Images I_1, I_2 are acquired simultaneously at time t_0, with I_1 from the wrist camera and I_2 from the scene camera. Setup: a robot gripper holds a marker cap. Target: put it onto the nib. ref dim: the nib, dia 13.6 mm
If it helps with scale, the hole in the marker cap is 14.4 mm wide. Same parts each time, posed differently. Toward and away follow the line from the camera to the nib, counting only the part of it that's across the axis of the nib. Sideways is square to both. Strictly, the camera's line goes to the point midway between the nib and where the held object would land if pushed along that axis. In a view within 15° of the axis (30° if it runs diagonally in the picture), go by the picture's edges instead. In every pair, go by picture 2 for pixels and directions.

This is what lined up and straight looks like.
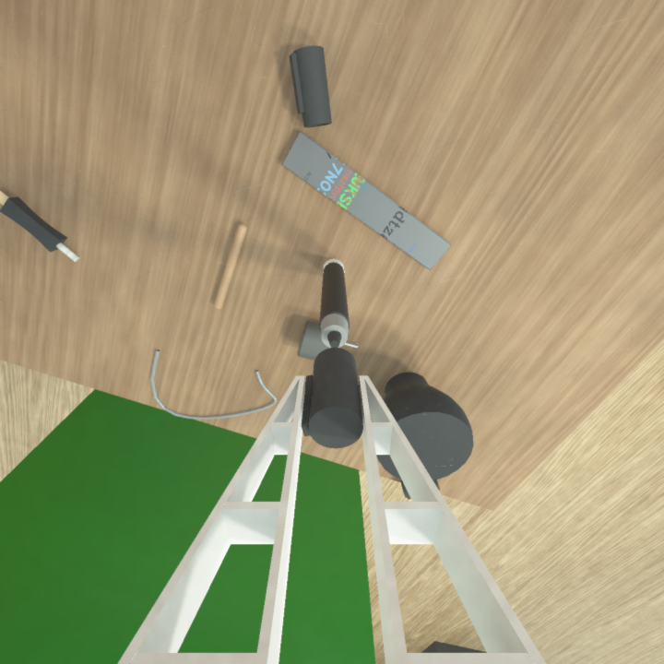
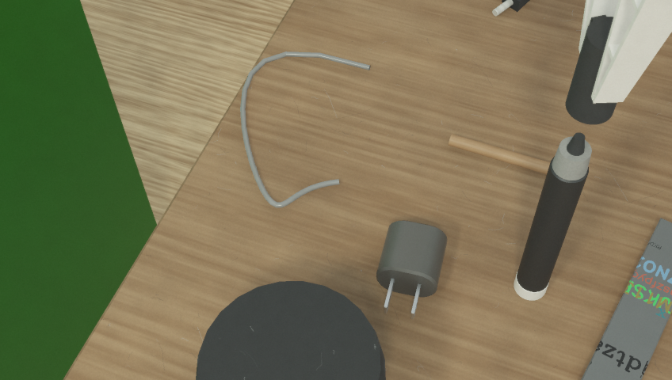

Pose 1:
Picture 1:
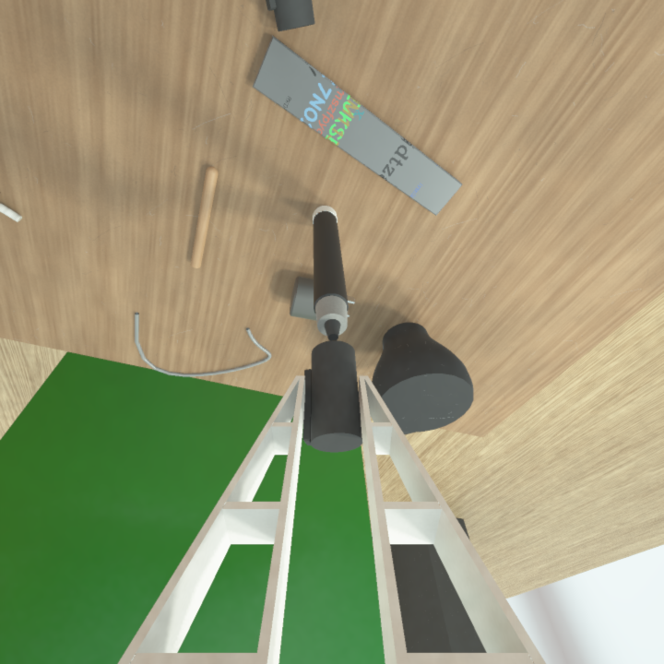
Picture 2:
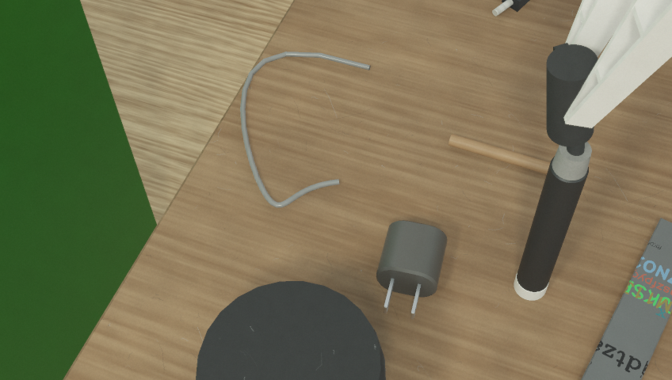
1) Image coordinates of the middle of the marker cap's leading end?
[570, 129]

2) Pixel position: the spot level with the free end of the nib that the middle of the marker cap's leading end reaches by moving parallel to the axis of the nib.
[567, 136]

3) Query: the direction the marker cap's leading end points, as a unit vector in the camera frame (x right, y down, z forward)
[0.19, 0.58, 0.79]
